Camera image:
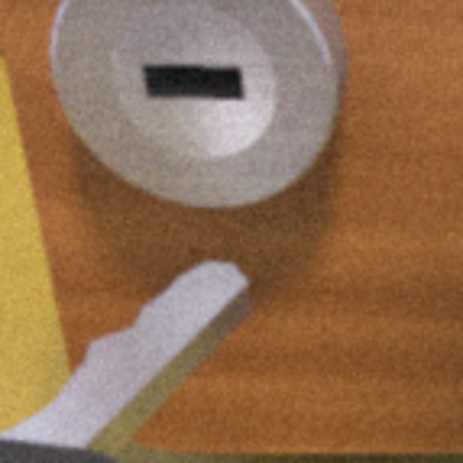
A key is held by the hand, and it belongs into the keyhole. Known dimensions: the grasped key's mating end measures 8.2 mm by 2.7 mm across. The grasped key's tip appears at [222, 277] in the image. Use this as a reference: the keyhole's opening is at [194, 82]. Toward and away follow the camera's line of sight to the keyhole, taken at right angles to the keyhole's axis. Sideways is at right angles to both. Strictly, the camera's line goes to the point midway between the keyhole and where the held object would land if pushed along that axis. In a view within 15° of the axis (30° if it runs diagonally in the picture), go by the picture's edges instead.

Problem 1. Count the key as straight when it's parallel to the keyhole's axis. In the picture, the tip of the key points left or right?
right
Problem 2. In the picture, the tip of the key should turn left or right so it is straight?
left
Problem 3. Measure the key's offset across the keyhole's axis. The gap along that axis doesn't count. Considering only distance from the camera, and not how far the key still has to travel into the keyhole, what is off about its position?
It is too far from the camera
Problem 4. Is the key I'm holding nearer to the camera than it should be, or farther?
It's farther than it should be.
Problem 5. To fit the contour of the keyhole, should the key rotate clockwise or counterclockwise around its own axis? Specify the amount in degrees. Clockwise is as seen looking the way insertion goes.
clockwise, 2°
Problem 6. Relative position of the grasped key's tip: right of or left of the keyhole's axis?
right
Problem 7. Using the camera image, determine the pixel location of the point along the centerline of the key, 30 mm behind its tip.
[46, 448]
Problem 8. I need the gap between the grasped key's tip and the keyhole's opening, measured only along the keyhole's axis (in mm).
8 mm
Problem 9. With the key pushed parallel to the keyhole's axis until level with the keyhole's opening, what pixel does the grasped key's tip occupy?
[238, 236]
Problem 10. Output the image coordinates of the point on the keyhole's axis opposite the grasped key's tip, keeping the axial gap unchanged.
[175, 118]
